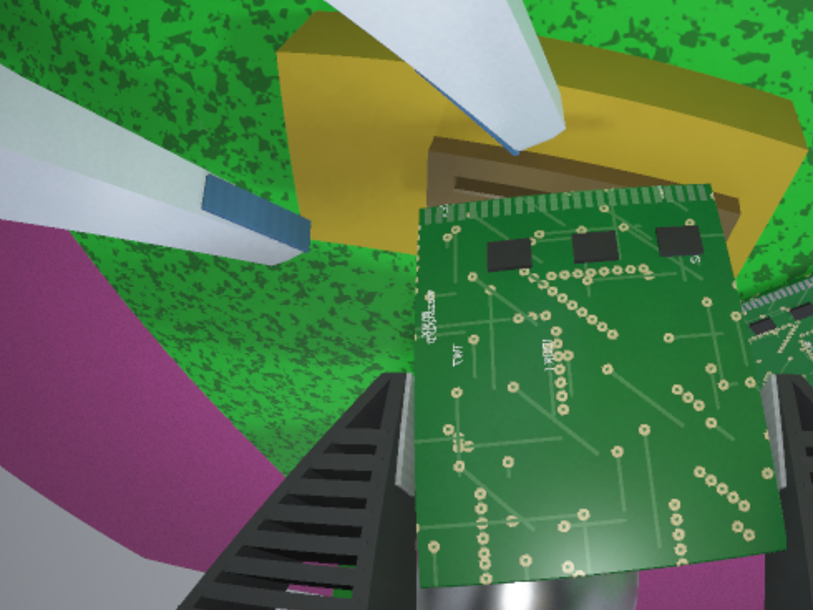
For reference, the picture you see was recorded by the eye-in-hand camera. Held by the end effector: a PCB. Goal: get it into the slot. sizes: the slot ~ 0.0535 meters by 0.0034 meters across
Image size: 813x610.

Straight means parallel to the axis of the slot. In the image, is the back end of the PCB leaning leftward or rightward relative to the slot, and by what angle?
Rightward, 11.2°
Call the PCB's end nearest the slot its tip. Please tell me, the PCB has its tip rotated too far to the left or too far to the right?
Too far to the left.
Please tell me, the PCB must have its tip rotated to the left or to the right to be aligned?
To the right.
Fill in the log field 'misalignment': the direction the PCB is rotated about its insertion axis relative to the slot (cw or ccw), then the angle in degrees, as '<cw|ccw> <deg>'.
ccw 12.0
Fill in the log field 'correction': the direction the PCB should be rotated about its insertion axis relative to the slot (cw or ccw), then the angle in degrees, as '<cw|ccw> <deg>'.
cw 12.0
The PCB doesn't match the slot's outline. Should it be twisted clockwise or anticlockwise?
clockwise
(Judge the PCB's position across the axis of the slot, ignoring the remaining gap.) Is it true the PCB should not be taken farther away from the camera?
No
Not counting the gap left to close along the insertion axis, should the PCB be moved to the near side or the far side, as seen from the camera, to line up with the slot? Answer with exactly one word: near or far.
far
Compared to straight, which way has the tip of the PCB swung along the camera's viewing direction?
Toward the camera
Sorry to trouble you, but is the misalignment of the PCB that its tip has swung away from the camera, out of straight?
No
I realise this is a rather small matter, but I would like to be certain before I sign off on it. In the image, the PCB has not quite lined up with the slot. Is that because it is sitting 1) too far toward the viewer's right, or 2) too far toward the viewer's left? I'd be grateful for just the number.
2
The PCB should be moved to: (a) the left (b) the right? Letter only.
b
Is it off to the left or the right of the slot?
left
